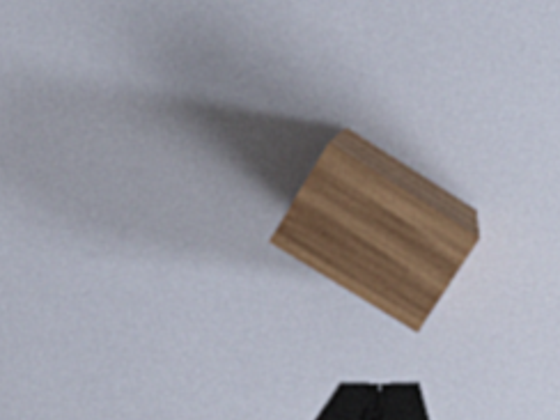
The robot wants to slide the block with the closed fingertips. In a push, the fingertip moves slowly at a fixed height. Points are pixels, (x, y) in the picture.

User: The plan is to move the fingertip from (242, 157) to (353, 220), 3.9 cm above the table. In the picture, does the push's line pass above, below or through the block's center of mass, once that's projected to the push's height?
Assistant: Through it

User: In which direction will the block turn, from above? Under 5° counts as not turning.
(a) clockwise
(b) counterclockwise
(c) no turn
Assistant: c
